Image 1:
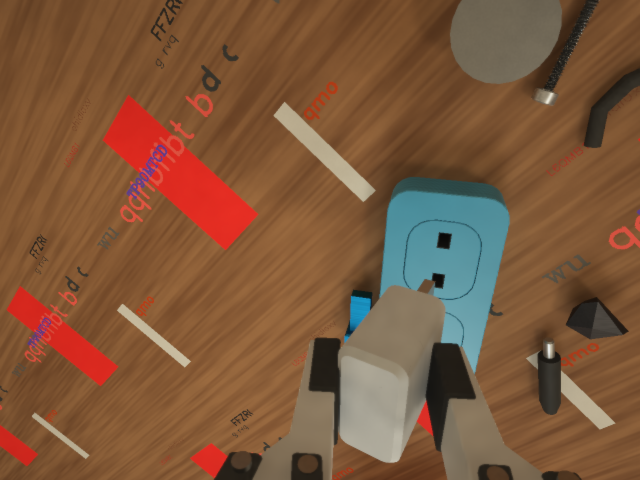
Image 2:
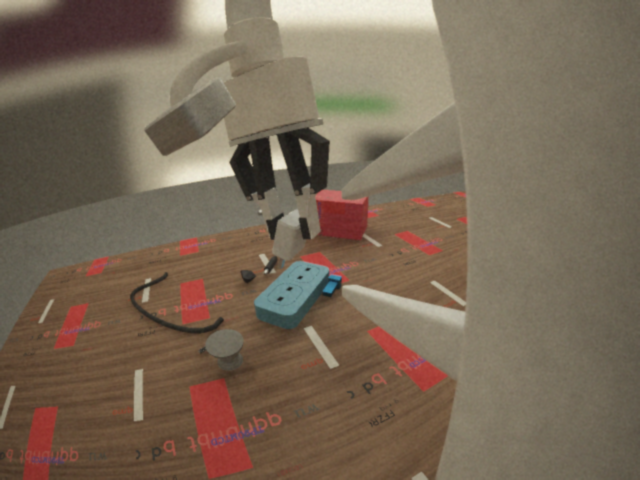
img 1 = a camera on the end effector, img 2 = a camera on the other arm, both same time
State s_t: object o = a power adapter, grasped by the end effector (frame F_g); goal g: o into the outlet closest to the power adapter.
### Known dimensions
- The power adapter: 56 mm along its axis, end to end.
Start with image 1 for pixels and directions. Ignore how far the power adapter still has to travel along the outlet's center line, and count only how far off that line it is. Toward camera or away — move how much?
1.8 mm away from the camera.
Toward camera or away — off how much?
1.8 mm toward the camera.
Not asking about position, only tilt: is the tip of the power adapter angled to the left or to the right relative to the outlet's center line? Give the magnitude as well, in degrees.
right, 16 degrees
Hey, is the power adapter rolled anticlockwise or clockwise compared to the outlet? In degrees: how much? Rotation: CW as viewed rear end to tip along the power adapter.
anticlockwise, 1 degree
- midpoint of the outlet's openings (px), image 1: x=440, y=261
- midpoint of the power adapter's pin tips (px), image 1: x=426, y=310
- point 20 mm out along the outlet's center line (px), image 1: x=440, y=283
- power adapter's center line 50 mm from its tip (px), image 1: x=374, y=398
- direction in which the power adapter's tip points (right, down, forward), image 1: [0.50, -0.39, 0.77]
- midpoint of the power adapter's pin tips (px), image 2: x=285, y=262
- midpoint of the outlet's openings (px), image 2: x=285, y=293
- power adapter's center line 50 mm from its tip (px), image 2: x=294, y=222
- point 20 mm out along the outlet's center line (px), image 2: x=283, y=279
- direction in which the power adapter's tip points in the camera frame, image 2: [-0.24, 0.84, 0.49]
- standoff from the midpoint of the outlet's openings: 43.8 mm
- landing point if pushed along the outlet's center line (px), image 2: x=288, y=295
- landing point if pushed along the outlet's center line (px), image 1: x=429, y=257
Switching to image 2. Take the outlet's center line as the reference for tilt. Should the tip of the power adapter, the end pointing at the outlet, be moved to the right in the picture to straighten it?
Yes
